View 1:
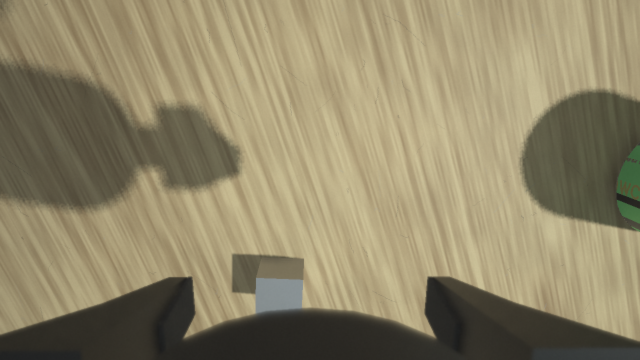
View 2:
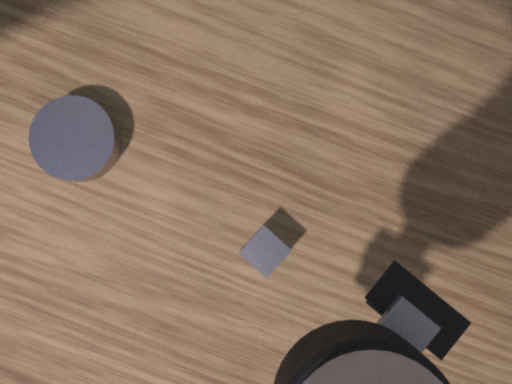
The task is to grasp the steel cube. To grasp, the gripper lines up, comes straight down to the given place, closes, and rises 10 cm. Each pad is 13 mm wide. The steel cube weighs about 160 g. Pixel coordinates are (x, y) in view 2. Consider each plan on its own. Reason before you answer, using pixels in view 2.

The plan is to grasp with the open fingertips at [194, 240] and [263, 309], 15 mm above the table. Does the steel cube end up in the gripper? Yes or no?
Way in: clear.
Between the pads: nothing. They close 11 mm to the side of it.
Answer: No

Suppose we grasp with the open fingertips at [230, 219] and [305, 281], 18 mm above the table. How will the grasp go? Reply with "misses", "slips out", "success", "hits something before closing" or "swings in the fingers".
Way in: clear.
The fingers overlap it by 10 mm from their tips.
Width at the pads: 27 mm
Once gripped, the pads press on it head-on.
Weight: about 160 g
Center of mass: [264, 250], 2 mm horizontally from the middle of where it's gripped
The pads can hold that.
Answer: success

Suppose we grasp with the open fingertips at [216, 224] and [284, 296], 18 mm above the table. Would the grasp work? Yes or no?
Way in: clear.
The fingers overlap it by 10 mm from their tips.
Width at the pads: 27 mm
Once gripped, the pads press on it head-on.
Weight: about 160 g
Center of mass: [264, 250], 12 mm horizontally from the middle of where it's gripped
The pads can hold that.
Answer: Yes
